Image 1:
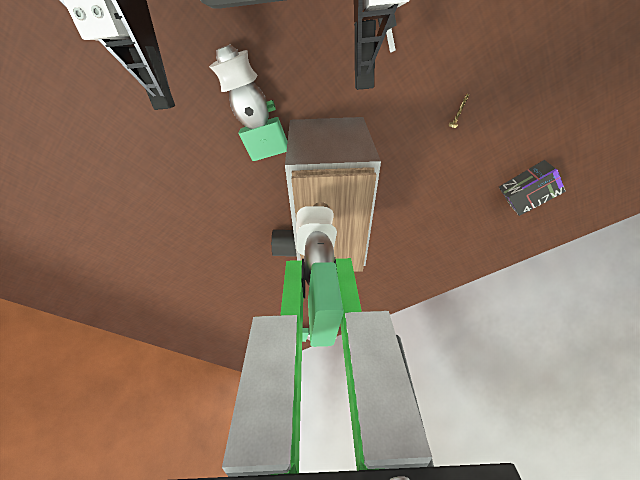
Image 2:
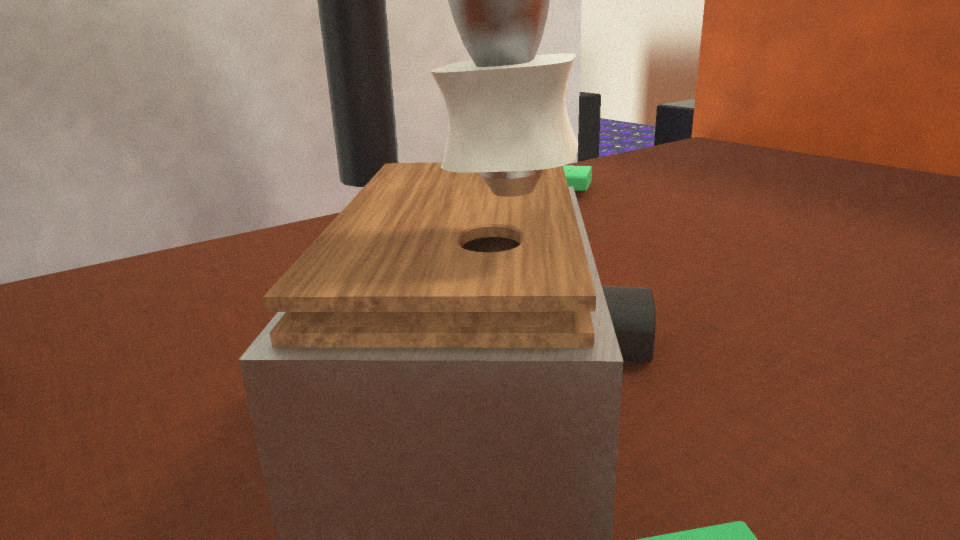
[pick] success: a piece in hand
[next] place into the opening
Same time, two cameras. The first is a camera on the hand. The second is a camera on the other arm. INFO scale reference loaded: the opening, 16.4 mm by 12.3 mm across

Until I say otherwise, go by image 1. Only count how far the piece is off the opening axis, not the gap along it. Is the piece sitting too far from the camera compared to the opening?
No
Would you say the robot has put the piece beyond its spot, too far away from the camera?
No
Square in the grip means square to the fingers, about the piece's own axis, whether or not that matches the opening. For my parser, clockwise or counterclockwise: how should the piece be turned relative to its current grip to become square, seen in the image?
counterclockwise
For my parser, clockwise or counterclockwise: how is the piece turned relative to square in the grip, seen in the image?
clockwise
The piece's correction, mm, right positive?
5.1 mm
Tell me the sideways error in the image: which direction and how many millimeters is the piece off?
Left, 5.1 mm
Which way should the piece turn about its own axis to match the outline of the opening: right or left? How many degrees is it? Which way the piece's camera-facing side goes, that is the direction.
7° left
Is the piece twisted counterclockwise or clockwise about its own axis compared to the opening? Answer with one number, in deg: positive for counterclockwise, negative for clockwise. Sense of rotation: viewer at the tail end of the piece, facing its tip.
-7
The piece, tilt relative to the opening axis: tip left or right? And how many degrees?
3° left
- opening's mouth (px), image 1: (320, 211)
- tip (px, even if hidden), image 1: (313, 216)
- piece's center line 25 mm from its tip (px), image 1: (316, 243)
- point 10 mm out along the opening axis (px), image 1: (321, 221)
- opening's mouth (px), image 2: (490, 237)
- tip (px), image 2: (514, 189)
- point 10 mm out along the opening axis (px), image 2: (489, 189)
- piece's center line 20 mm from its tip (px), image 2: (507, 79)
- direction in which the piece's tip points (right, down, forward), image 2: [0.08, 0.92, 0.38]
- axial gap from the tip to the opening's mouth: 11.5 mm
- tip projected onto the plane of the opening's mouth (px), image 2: (515, 246)
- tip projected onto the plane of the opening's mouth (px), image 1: (313, 206)
